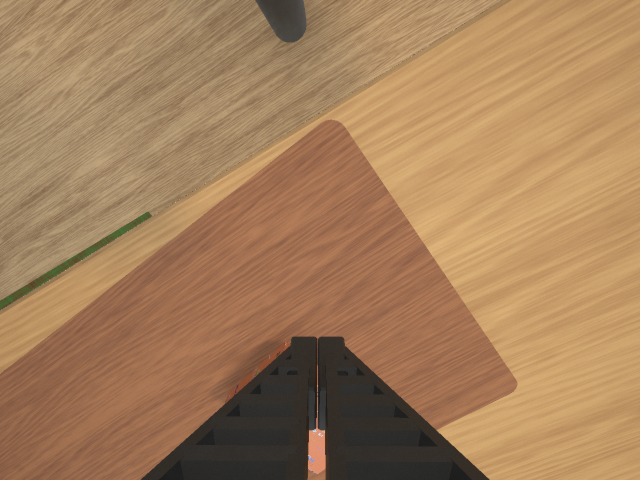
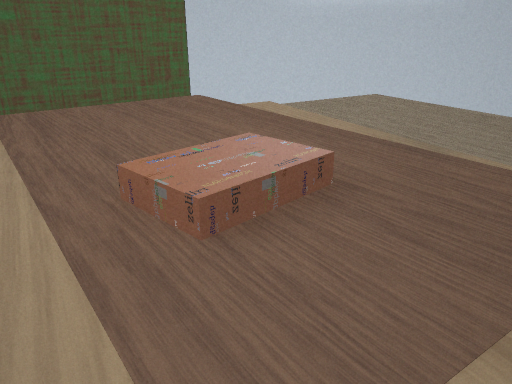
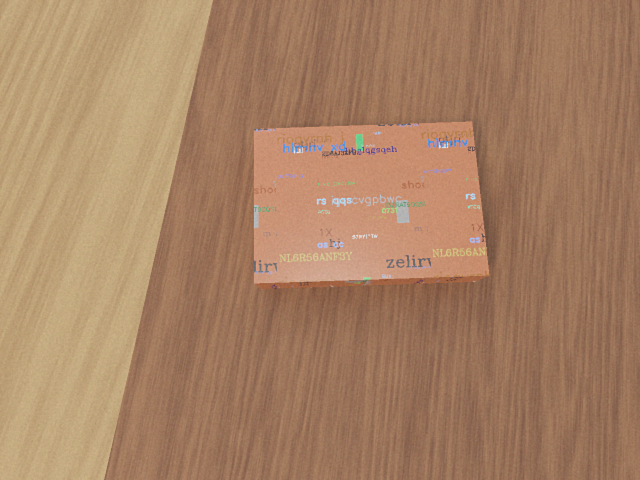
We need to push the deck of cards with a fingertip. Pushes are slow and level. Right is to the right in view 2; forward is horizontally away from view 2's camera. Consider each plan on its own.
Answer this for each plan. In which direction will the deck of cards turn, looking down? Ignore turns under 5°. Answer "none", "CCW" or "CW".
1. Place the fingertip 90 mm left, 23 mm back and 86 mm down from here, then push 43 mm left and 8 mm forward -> CW
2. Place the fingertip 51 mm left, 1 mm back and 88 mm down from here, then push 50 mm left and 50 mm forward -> CCW
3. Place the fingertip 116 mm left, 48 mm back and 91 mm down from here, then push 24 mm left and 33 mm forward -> CW
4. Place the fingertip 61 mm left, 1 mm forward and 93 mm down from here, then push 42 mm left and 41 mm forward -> CCW
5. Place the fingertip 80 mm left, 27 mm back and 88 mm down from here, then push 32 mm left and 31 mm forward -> none
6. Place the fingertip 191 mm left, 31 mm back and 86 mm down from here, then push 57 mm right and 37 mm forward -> none
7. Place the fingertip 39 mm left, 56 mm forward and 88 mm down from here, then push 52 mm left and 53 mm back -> CW
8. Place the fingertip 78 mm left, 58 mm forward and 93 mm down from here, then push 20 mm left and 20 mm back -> none
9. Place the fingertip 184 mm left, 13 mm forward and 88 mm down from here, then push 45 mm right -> CCW
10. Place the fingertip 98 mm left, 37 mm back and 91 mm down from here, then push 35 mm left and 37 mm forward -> CW
